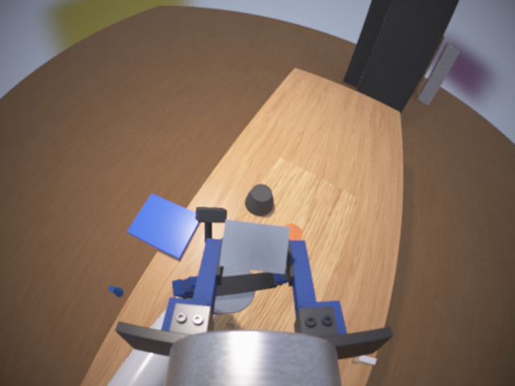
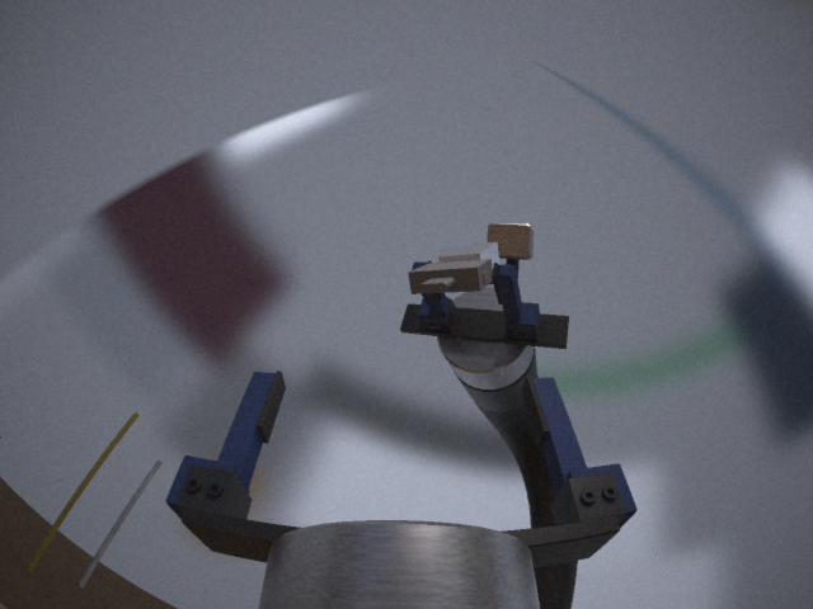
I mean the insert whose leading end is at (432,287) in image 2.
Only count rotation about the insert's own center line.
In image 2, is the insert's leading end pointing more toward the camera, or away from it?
toward
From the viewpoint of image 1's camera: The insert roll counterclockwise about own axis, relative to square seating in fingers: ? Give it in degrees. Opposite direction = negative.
-6
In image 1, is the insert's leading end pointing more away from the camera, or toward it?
away
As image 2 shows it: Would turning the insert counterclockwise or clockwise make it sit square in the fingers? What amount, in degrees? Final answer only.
clockwise, 6°
